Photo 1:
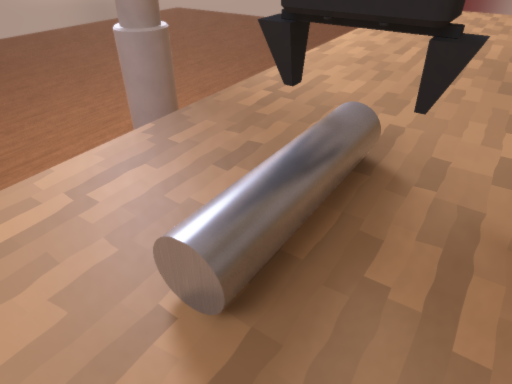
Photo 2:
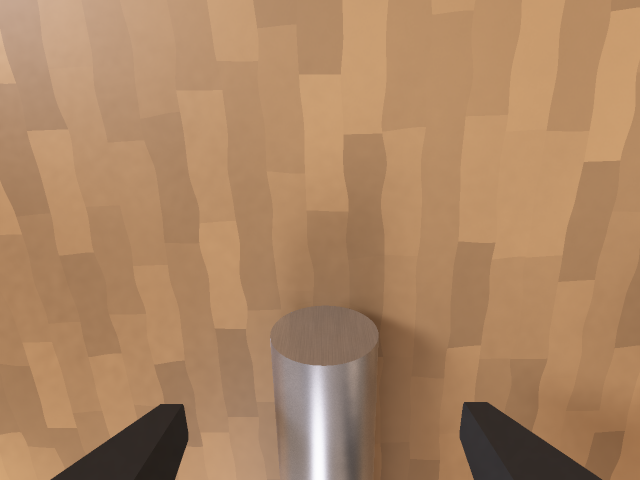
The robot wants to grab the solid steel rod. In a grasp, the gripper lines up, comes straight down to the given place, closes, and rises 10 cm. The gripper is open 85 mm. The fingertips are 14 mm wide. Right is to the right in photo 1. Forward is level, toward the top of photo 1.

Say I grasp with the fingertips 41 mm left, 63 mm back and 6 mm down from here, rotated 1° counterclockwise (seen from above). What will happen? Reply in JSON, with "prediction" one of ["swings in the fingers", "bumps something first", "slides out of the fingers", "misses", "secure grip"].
{"prediction": "misses"}
